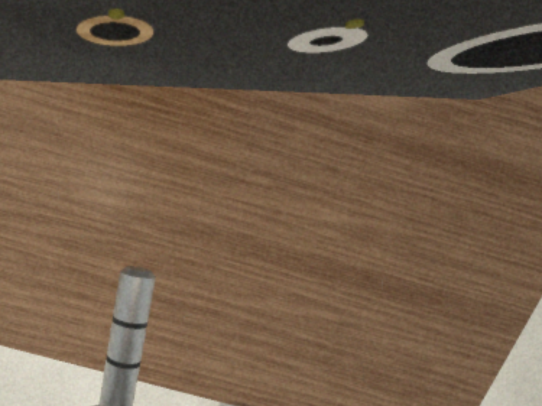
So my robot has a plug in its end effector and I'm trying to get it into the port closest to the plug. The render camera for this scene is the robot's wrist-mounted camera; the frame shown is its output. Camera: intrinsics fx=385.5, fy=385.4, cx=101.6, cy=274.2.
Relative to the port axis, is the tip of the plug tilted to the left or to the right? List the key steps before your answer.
Tip at (138, 268)
20 mm back along its center line: (121, 373)
If it were straight, that would be at (132, 372)
The difference has a component of 11.2 px to the left
At about 5.38 px/mm, that's 11.2 / 5.38 = 2.1 mm
Its back end leans asin(2.1 / 20) = 6° that way, so its tip points to the right
Final answer: Right
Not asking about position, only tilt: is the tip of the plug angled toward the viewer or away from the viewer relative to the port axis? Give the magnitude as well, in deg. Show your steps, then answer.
If it were straight, the plug would be seen about 102° from end-on
It's seen about 100° from end-on
Its back end leans 102 - 100 = 2° toward the viewer, so its tip points away from the viewer
Final answer: 2 degrees away
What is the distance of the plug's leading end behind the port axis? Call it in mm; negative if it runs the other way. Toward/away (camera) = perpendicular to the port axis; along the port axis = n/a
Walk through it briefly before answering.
Tip at (138, 268), port at (115, 31)
Gap along the axis ≈ 34.9 mm
Pushed straight in, it lands at (152, 47)
Its miss has a component of 14.9 px away from the viewer
Scale that way ≈ 2.45 px/mm
Offset = 14.9 / 2.45 = 6.1 mm
Final answer: 6.1
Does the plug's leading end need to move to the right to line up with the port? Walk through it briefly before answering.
Tip at (138, 268), port at (115, 31)
Gap along the axis ≈ 34.9 mm
Pushed straight in, it lands at (152, 47)
Its miss has a component of 38.4 px to the right
Scale that way ≈ 6.83 px/mm
Offset = 38.4 / 6.83 = 5.6 mm
Final answer: No
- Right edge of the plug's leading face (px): (151, 270)
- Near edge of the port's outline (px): (114, 21)
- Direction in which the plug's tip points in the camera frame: [0.15, -0.97, -0.20]
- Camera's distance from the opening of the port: 6.4 cm
